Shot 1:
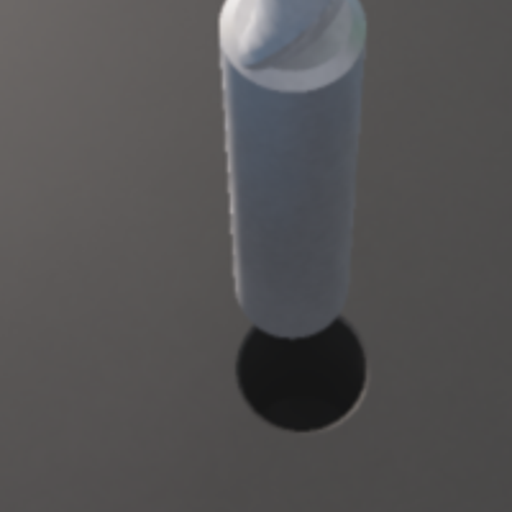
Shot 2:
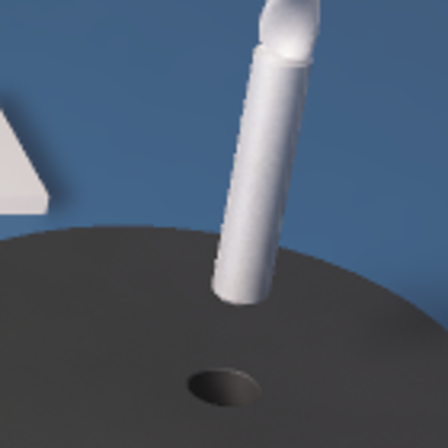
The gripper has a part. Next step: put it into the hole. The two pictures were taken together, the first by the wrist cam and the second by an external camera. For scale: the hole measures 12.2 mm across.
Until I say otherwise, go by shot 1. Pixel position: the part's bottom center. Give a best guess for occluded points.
(292, 287)

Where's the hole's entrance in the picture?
(303, 367)

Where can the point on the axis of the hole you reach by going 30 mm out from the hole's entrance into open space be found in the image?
(304, 237)

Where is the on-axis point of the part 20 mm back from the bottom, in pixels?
(292, 188)

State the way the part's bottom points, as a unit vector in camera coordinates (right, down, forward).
[-0.02, 0.55, 0.83]

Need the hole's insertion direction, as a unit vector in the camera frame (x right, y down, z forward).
[-0.02, 0.55, 0.83]

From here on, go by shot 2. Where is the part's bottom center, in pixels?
(239, 294)

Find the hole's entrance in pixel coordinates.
(223, 387)

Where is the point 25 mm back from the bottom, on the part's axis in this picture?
(264, 162)

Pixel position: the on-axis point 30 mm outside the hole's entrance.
(252, 231)

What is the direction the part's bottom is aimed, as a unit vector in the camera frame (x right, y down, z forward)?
[-0.20, 0.94, 0.27]

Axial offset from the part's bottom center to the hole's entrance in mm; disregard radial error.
18.6 mm

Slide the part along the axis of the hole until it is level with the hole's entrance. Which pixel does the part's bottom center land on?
(222, 390)

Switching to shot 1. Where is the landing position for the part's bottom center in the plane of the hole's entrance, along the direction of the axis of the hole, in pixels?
(292, 364)

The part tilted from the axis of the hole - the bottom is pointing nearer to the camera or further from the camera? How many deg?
0°
